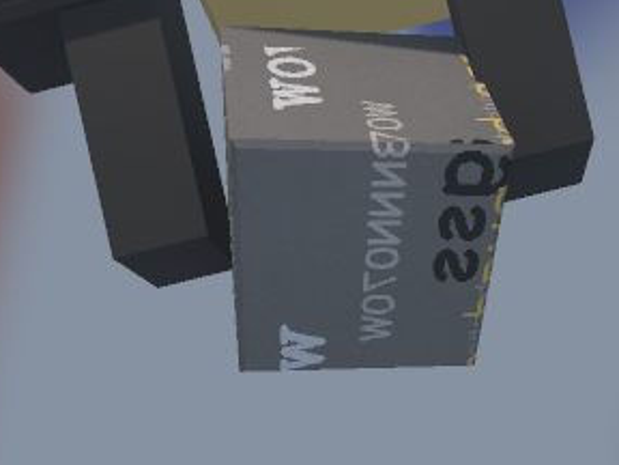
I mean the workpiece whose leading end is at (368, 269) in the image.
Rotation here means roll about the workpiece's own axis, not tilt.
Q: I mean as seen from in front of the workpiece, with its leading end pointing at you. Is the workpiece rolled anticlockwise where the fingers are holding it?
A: no
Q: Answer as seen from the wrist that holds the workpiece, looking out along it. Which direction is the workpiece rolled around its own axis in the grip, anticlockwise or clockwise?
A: anticlockwise
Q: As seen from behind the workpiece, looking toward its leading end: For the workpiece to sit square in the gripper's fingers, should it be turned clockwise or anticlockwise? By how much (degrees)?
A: clockwise, 18°
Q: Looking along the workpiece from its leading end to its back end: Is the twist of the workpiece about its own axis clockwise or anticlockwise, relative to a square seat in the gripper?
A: clockwise
